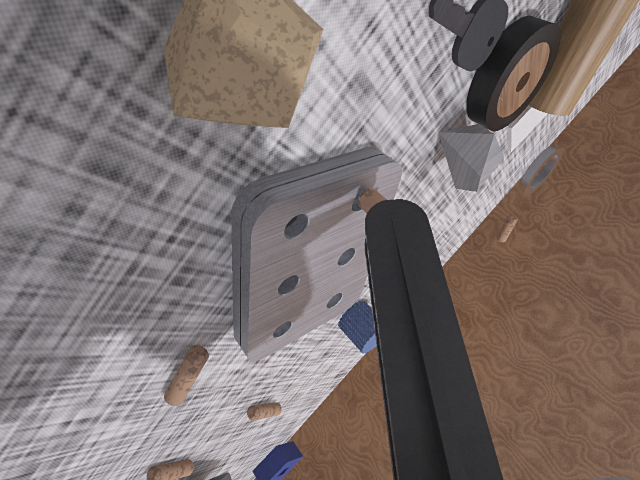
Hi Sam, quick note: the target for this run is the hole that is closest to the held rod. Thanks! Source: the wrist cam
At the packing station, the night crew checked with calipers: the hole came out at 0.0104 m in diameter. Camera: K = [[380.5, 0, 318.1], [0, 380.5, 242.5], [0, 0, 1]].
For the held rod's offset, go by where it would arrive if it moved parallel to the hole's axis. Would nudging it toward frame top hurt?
Yes
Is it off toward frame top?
Yes
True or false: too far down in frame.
False
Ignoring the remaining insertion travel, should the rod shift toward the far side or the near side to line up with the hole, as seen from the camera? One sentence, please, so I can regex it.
It should shift toward the far side.
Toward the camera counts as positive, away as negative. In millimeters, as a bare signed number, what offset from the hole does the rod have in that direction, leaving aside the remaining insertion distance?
2.4
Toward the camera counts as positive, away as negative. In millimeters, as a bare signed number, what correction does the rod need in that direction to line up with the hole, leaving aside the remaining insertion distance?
-2.4
